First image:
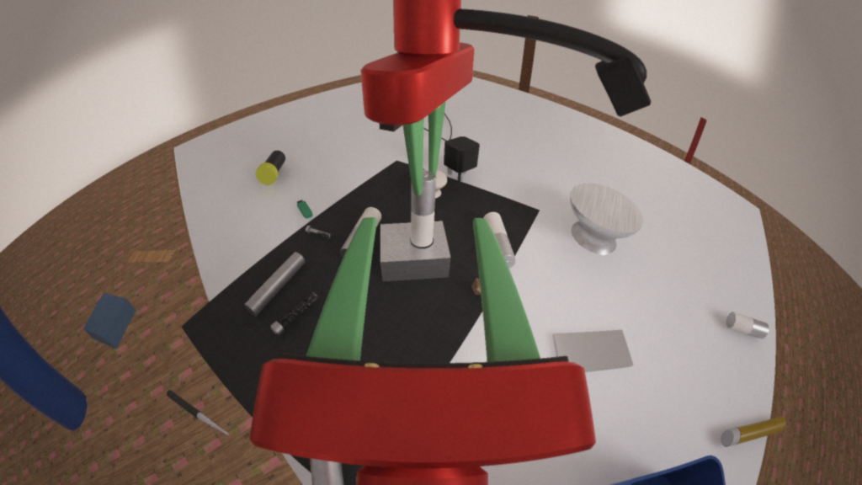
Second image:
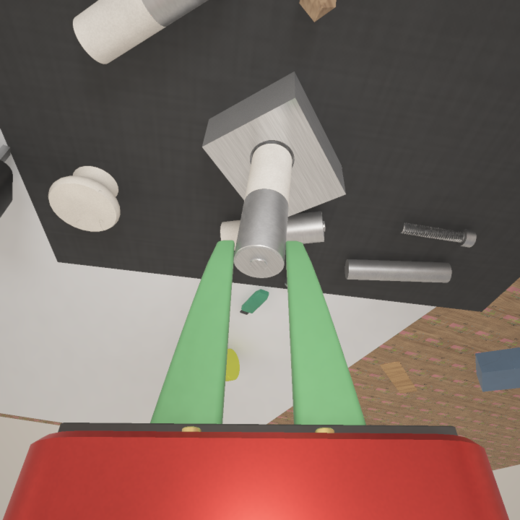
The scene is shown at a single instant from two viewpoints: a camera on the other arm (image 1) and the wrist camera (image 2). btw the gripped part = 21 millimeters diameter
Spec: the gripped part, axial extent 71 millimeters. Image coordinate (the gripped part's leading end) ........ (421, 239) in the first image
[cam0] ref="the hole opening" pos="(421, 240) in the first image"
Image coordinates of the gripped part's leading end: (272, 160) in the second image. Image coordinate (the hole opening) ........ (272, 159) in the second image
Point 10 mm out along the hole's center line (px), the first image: (421, 232)
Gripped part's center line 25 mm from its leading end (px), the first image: (422, 219)
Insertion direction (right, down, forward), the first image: [-0.02, 0.75, 0.66]
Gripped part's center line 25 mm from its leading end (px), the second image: (268, 191)
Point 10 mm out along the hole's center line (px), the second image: (271, 171)
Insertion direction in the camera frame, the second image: [0.04, -0.77, 0.64]
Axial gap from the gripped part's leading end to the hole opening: 0.7 mm
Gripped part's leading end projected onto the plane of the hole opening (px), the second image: (272, 159)
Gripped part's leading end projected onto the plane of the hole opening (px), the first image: (421, 240)
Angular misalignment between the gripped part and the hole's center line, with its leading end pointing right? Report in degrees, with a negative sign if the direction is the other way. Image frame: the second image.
+3
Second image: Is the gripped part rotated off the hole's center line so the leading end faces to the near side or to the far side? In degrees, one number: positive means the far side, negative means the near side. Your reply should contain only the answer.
0
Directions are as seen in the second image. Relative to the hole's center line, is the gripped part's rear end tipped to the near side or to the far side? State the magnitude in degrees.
0°
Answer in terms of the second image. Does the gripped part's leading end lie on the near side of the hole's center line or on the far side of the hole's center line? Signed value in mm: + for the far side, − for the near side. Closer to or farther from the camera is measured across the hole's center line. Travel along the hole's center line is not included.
0.0
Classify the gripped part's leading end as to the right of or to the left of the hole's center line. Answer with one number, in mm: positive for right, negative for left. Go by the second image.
0.0
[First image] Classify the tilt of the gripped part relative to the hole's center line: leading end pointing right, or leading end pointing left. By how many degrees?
1° left
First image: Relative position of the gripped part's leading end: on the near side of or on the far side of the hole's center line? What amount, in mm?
0.0 mm
